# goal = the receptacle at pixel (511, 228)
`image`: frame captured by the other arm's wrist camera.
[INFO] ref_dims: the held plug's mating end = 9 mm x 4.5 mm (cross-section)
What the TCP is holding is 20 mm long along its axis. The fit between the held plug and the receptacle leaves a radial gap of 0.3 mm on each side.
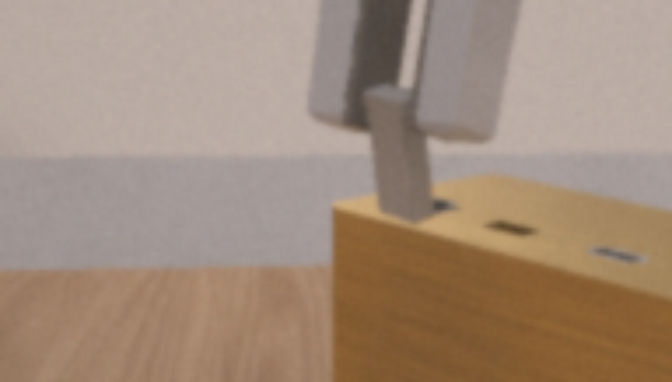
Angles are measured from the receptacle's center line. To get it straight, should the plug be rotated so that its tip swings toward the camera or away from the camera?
Toward the camera

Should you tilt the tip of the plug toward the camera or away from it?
toward

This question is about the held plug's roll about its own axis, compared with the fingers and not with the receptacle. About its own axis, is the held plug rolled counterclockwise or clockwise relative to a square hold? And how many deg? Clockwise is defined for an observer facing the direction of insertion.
Hard to tell from this view: somewhere between 42 deg clockwise and 14 deg clockwise. I'd look again from closer, or from another side.

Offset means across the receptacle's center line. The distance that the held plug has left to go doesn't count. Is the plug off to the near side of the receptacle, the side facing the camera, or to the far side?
near

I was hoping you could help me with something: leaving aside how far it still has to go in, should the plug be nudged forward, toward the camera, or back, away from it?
back

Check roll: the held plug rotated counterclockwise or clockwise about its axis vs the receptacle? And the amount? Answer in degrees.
Can't tell exactly from this view: somewhere between 16 deg clockwise and 12 deg counterclockwise. A closer look or another angle would help.

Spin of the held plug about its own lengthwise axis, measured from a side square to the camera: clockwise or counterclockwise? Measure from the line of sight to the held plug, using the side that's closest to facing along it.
counterclockwise

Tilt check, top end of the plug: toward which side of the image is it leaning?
Left

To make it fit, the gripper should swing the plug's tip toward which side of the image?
Left

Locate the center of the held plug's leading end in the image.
(407, 214)

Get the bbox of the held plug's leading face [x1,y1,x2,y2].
[378, 204, 436, 225]

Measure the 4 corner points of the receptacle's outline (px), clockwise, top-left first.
(480, 225), (500, 220), (542, 231), (521, 236)

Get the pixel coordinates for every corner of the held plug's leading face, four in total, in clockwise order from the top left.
(378, 212), (401, 204), (436, 216), (413, 225)

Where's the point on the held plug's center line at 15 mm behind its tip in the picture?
(396, 121)

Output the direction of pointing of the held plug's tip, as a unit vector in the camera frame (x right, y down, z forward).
[0.11, 0.95, 0.30]

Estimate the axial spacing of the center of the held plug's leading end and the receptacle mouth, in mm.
6 mm

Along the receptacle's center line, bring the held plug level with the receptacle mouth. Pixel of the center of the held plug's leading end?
(406, 252)

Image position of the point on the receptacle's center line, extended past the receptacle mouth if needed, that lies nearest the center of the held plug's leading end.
(511, 193)

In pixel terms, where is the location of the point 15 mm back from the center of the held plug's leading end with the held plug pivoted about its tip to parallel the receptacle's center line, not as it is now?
(408, 118)
